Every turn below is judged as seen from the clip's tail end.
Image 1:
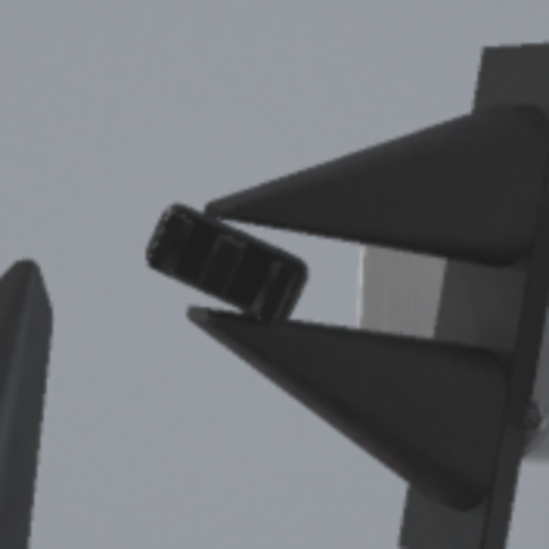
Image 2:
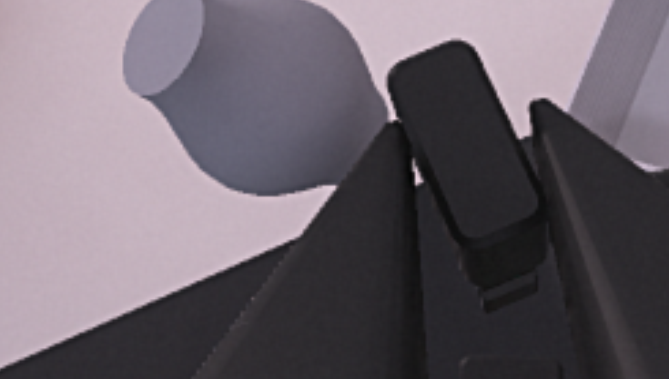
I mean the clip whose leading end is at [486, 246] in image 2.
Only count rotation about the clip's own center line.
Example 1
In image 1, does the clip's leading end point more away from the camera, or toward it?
Toward
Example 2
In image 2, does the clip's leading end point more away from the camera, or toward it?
Away
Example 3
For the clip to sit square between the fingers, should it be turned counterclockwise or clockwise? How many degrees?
Clockwise, 15 degrees
